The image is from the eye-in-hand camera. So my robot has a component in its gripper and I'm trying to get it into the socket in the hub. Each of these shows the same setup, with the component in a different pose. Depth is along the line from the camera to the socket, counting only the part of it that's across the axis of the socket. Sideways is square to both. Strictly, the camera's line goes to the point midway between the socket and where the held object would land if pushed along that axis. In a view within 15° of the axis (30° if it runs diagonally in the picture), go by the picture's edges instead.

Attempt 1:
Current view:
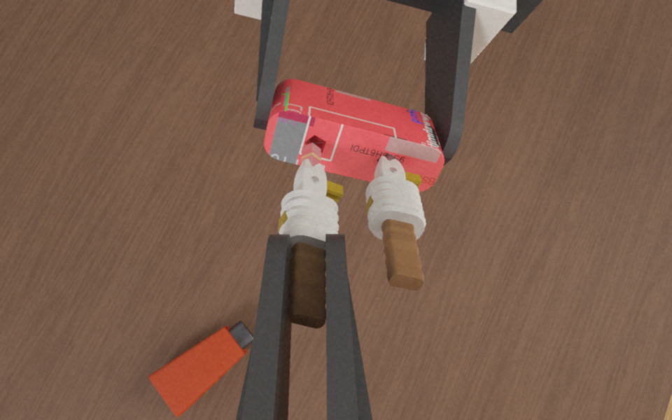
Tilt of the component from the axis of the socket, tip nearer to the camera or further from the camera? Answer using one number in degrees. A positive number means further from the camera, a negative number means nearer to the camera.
-9
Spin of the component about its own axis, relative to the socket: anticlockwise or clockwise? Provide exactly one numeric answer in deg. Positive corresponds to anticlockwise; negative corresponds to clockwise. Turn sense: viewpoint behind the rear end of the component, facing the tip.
-12
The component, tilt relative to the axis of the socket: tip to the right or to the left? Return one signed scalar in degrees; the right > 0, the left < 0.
-1
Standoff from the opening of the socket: 3.1 mm

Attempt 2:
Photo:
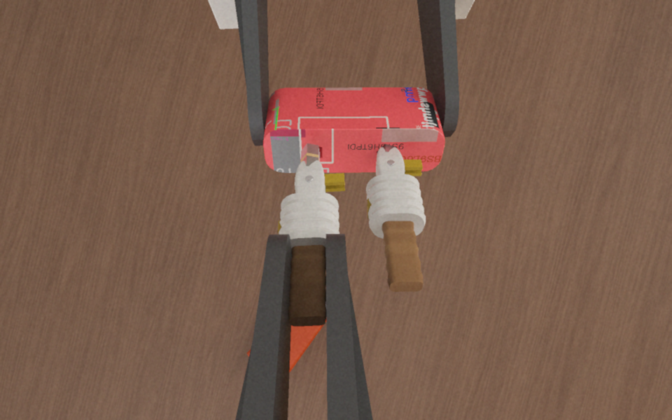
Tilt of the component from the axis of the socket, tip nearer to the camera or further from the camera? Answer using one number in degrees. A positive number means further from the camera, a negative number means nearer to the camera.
-1
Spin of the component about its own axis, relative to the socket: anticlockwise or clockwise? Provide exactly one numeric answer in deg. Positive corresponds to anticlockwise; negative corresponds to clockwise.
4
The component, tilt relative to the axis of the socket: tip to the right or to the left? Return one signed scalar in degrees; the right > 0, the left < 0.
0
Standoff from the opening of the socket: 4.4 mm

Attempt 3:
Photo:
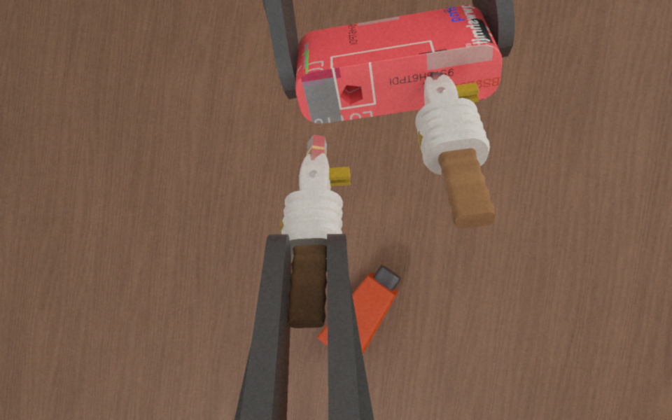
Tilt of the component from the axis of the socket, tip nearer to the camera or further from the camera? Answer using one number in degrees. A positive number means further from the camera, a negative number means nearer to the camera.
-5
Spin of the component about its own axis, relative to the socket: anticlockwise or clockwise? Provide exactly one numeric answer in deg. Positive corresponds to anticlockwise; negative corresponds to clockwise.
-2
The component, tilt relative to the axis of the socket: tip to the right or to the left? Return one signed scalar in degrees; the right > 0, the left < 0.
3
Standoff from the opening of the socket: 3.6 mm

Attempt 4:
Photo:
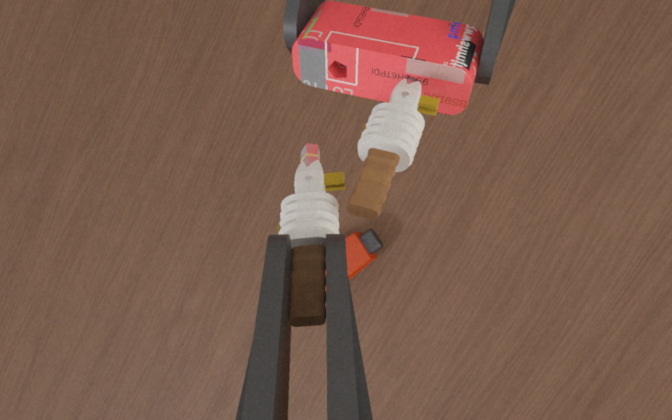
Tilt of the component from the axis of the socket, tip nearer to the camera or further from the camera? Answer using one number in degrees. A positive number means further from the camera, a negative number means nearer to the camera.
13
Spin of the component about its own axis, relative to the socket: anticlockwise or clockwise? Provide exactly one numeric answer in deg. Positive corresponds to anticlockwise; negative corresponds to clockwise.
7
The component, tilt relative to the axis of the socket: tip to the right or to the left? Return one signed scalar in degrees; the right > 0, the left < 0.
-16
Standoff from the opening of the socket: 24.2 mm

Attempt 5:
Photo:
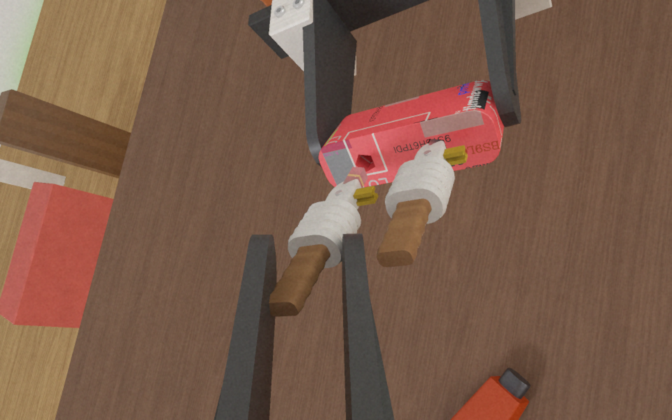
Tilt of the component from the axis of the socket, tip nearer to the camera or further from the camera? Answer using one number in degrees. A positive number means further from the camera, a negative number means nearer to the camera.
0
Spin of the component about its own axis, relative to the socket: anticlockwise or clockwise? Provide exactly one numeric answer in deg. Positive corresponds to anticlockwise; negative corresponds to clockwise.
0
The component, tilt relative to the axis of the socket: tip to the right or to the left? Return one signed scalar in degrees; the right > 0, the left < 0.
0
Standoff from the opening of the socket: 6.5 mm

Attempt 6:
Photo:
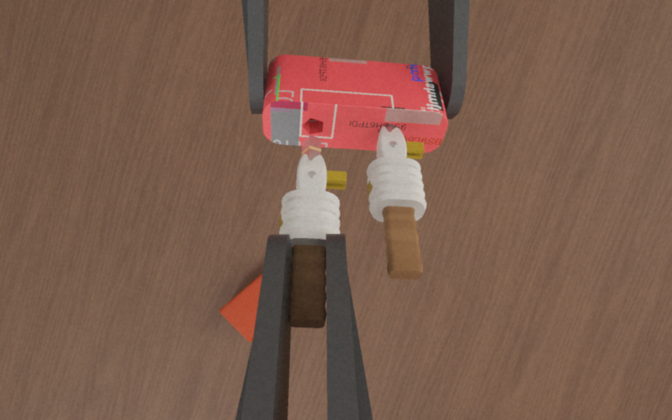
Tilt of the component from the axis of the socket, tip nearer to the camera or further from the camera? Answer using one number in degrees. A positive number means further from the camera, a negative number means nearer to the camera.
0
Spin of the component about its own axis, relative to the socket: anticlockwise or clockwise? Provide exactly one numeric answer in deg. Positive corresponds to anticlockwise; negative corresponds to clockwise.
0
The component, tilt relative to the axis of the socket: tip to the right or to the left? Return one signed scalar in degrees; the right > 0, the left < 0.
0
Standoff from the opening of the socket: 6.4 mm

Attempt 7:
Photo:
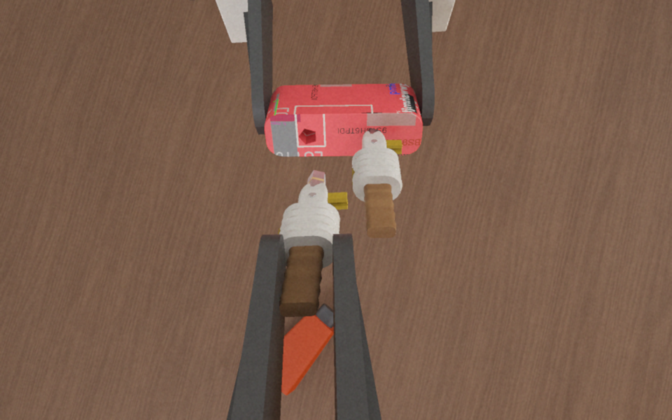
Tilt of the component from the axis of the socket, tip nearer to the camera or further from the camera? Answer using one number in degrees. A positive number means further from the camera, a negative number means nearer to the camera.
7
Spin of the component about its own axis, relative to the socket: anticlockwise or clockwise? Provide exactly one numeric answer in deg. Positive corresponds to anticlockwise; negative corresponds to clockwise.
4
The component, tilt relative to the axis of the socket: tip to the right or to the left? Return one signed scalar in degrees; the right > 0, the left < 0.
2
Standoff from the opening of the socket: 27.3 mm

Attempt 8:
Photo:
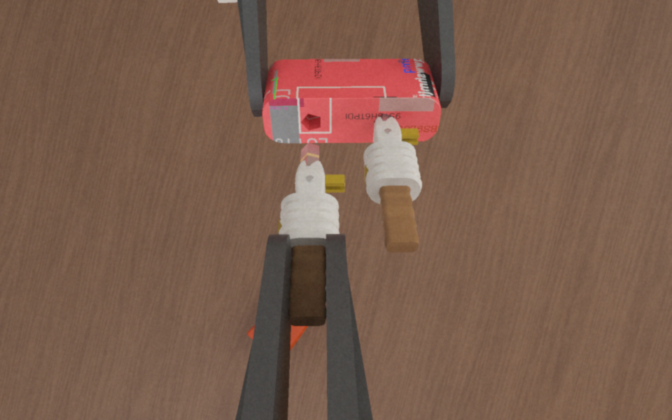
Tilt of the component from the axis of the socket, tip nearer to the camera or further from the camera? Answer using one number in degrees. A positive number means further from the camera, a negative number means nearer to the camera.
0
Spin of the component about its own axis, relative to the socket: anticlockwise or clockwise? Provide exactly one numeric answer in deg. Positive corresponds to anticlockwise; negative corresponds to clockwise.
0
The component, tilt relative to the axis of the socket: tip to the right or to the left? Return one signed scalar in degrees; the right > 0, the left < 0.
0
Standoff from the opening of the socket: 12.9 mm
